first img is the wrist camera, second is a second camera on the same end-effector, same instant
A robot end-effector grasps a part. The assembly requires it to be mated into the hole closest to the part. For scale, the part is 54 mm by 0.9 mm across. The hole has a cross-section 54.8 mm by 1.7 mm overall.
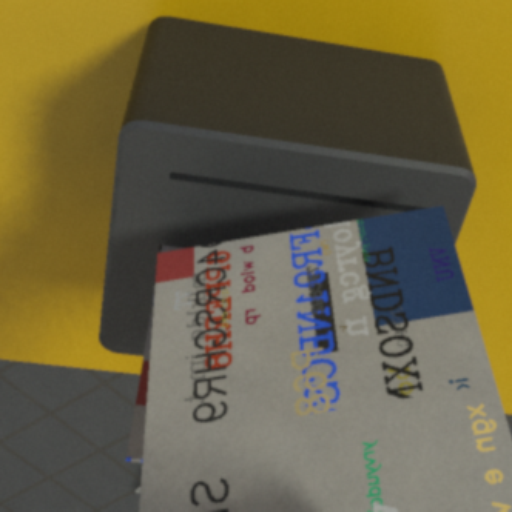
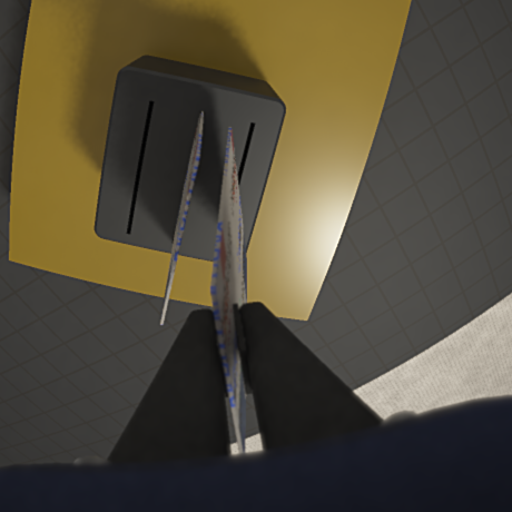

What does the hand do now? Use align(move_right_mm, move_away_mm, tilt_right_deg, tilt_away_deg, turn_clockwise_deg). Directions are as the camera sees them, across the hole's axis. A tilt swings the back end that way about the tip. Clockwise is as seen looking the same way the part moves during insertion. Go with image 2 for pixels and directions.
align(-0.8, 1.7, 4, -2, 20)

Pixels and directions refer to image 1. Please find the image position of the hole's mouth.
(308,194)

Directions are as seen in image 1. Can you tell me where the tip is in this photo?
(300,230)

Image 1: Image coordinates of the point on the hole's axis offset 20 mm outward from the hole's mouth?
(311,261)

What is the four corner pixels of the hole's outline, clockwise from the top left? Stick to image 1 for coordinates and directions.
(173,172), (439,209), (437,216), (172,179)

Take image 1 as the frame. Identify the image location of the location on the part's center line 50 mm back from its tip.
(325,466)

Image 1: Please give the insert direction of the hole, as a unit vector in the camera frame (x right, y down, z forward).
[-0.04, -0.55, 0.83]

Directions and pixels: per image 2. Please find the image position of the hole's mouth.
(235,191)

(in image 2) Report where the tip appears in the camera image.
(238,199)

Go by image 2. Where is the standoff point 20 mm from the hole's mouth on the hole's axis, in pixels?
(238,214)

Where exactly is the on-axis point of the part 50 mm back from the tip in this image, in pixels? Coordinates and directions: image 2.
(235,286)

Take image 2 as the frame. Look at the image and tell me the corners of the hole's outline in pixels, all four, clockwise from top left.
(250,123), (255,124), (221,251), (217,250)

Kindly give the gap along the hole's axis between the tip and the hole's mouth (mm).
12 mm

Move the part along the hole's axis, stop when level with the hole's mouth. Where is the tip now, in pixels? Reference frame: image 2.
(237,187)

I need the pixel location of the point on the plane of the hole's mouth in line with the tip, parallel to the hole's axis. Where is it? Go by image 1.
(299,192)

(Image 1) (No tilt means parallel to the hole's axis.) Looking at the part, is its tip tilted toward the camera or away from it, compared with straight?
toward

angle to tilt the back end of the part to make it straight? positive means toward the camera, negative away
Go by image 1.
+3.9°
